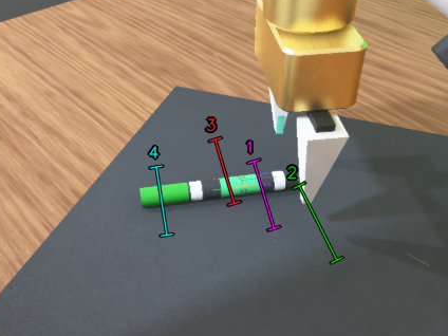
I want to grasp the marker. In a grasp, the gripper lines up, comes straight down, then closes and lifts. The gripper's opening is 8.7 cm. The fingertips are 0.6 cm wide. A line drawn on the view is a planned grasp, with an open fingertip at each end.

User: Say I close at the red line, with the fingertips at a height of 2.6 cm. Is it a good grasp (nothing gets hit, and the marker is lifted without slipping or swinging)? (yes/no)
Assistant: no
